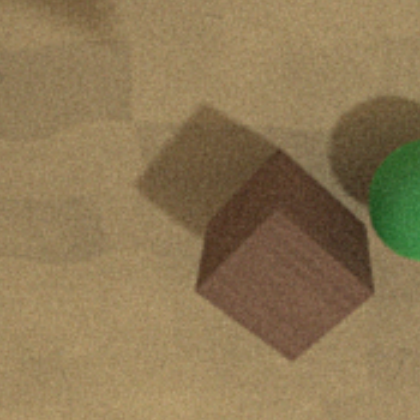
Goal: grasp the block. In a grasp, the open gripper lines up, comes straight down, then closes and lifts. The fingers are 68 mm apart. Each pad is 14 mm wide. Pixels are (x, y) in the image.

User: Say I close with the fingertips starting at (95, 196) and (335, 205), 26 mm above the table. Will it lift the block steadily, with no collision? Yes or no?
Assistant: No
